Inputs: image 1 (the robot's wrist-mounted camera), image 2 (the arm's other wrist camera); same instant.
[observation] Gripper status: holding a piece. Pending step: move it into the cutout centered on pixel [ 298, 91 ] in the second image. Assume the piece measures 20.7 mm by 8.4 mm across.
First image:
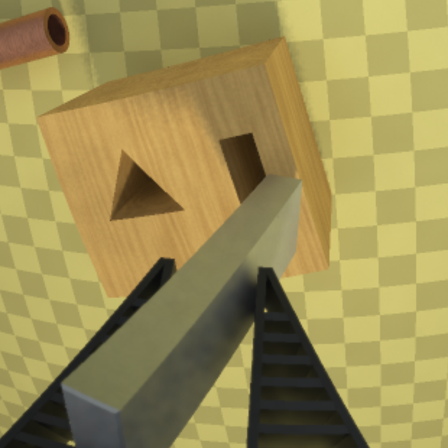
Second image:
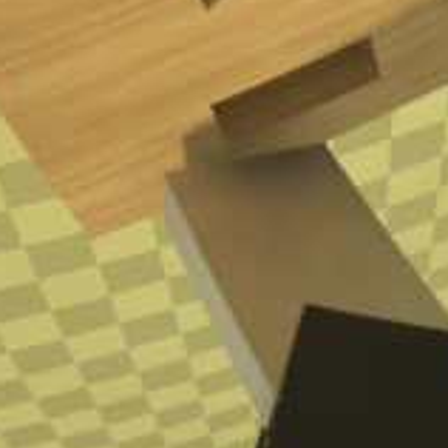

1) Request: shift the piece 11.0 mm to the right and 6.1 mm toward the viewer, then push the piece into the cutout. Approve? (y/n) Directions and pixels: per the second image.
No. Tilt the piece's rear end 4° to the left and 11° away from the viewer, pivoting on its tip. Turn it 20° anticlockwise, as seen from its rear end. Then make that move, and guide it straight in.

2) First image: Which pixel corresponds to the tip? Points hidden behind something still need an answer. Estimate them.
[283, 213]

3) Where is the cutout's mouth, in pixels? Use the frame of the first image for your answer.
[247, 174]

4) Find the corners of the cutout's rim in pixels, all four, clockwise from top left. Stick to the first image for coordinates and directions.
[218, 140], [252, 132], [276, 206], [243, 213]

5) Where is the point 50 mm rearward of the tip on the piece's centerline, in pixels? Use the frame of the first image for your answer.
[194, 331]

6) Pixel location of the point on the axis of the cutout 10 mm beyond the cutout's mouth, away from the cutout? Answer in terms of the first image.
[240, 190]

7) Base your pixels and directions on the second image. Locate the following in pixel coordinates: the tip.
[243, 181]

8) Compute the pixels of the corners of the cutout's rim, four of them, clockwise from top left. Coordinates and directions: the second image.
[209, 105], [370, 35], [380, 77], [228, 145]

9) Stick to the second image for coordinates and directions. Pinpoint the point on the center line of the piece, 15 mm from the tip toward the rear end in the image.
[290, 262]

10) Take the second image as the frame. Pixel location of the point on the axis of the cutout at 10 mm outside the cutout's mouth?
[330, 152]

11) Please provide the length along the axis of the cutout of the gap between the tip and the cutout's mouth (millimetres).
4.4 mm

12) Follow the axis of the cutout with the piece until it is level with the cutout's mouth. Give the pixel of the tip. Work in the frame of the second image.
[231, 154]

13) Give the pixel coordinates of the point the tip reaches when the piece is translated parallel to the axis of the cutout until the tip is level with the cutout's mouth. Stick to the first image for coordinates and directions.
[284, 205]

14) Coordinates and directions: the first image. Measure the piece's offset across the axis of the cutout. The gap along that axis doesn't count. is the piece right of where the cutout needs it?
yes

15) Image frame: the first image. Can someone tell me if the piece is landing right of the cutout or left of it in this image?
It's landing right of it.
